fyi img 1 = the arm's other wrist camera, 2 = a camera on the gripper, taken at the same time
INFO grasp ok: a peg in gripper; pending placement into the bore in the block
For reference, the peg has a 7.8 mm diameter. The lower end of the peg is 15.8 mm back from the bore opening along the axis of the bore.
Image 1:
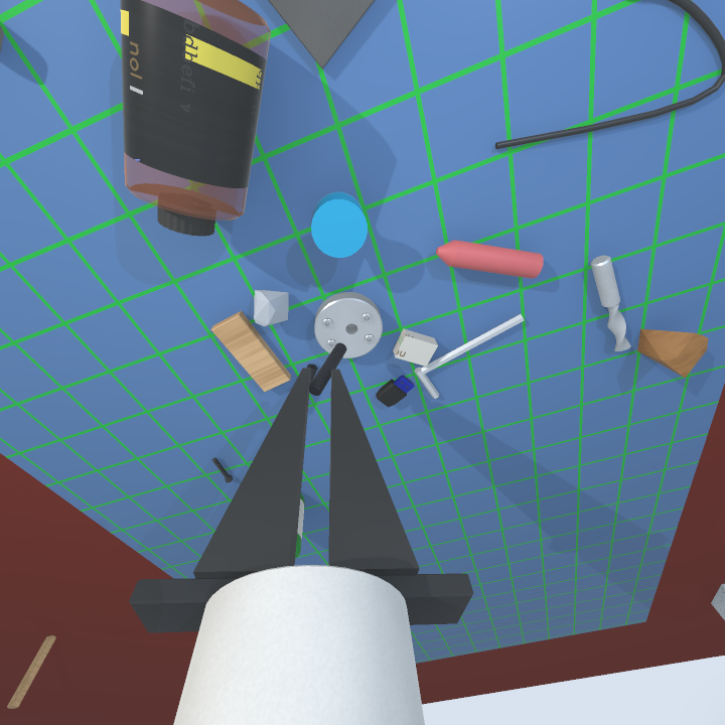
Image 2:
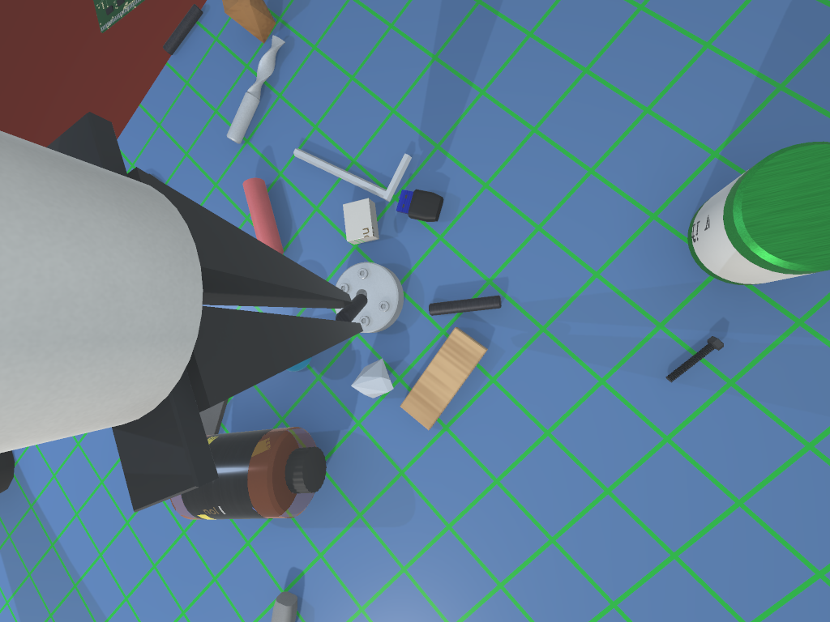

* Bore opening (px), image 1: [351, 329]
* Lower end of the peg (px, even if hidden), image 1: [341, 347]
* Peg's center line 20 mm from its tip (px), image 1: [329, 365]
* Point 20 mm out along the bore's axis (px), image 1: [353, 344]
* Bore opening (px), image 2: [361, 295]
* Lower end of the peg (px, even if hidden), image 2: [361, 300]
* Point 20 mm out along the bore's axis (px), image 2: [347, 292]
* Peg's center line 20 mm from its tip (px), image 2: [353, 308]
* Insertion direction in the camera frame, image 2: [0.30, 0.04, 0.95]
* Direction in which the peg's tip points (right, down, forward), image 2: [0.07, -0.25, 0.97]
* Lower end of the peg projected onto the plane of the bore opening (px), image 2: [372, 301]
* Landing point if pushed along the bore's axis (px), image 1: [341, 335]

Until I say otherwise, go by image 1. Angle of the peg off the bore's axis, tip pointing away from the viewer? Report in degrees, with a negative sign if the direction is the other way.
-2.7

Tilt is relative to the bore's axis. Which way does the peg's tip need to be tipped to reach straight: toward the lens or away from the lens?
Away from the lens, by 2.7°.

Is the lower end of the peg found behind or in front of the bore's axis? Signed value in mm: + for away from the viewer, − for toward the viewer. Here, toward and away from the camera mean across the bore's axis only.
4

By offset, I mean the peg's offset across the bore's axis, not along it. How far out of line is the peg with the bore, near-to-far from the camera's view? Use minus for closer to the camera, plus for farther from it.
+4 mm

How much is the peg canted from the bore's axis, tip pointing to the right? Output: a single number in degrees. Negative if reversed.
21.0

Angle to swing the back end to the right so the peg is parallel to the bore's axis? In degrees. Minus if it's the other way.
21.0

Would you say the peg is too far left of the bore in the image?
Yes

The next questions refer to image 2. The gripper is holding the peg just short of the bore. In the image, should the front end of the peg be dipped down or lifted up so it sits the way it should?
down

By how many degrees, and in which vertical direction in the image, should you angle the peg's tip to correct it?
14.2° down

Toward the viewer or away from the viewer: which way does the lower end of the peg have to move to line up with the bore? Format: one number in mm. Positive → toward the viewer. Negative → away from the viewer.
-8

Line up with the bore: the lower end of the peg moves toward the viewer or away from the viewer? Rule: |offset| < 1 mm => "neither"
Away
